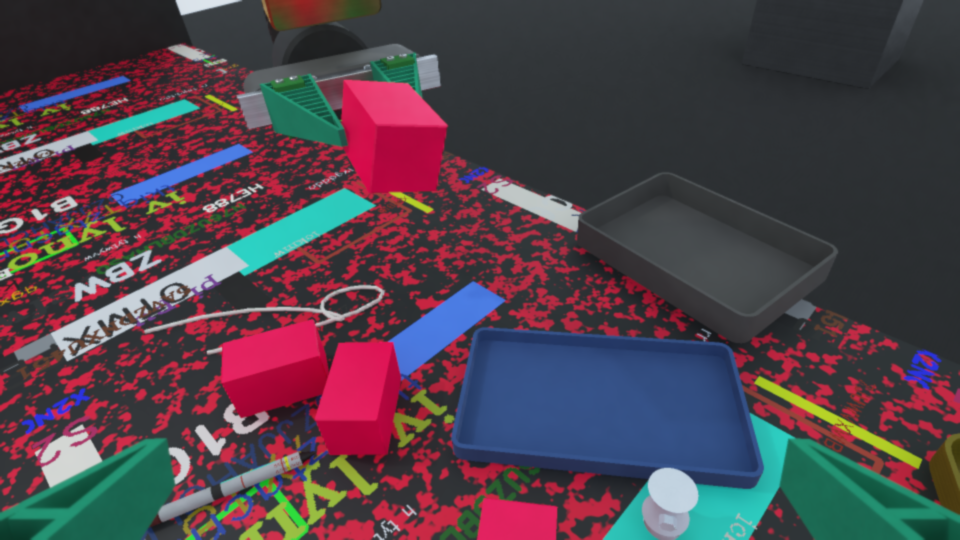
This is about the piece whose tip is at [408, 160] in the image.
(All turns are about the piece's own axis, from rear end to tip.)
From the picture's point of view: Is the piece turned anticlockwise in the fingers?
No
